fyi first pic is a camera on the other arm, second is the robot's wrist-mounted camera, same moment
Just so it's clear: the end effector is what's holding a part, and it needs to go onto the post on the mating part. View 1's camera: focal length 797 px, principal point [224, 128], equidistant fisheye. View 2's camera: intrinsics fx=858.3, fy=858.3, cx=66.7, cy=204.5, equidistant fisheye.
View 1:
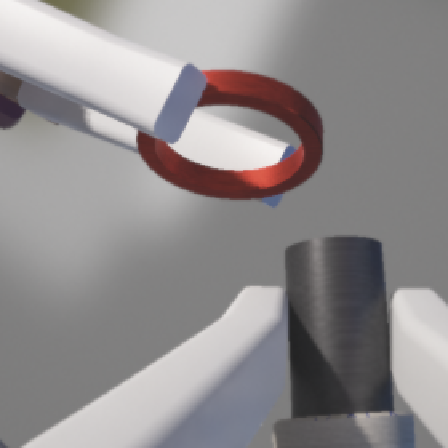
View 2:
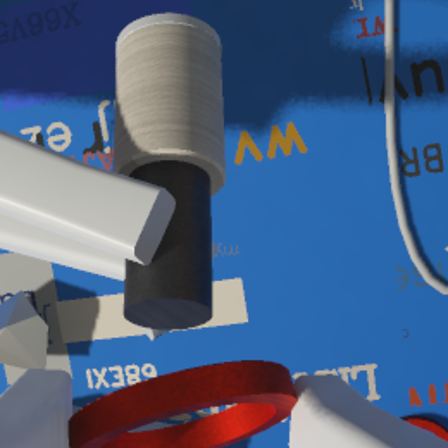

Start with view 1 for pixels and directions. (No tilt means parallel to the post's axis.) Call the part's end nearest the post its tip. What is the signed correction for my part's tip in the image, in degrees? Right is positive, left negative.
5°

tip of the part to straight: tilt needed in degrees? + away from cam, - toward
+14°

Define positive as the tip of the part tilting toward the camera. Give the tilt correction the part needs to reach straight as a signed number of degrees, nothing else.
-14

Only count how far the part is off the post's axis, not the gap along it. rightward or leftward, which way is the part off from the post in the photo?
leftward

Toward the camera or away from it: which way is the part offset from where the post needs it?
Away

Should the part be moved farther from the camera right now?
No

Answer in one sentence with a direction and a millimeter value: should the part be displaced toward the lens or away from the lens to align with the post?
It should be displaced 8.7 mm toward the lens.
